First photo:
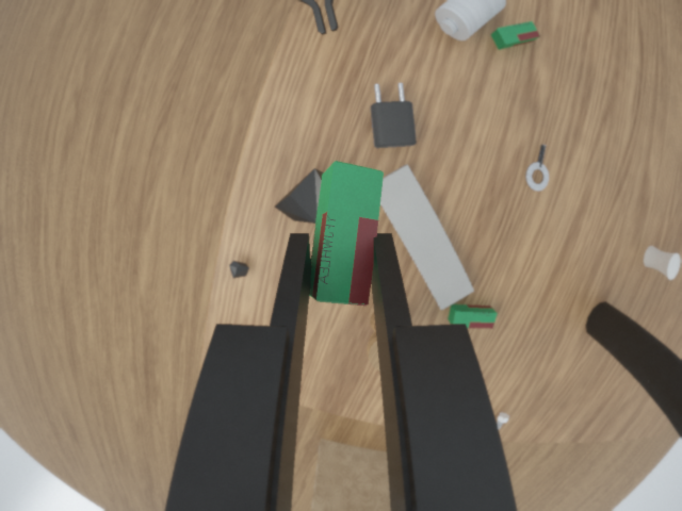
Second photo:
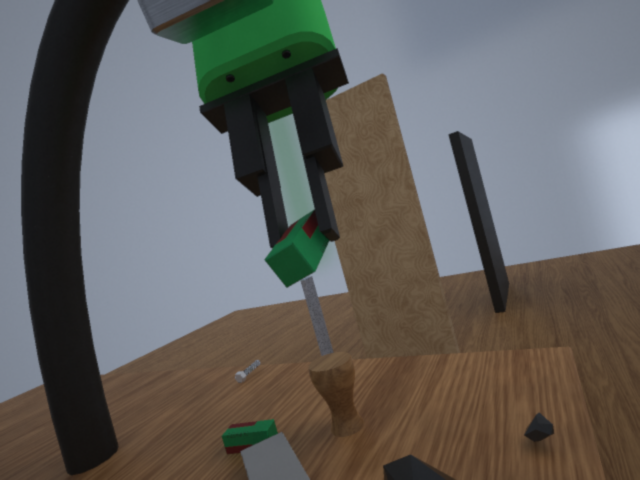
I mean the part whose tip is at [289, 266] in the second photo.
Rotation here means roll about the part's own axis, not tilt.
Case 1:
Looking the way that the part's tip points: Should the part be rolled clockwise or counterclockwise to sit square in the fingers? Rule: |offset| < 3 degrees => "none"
counterclockwise
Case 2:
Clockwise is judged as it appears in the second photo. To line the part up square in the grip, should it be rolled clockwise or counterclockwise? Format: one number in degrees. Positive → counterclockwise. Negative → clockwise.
-16
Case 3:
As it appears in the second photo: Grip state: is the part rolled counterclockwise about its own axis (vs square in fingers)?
yes
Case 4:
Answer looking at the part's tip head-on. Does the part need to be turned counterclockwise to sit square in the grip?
no
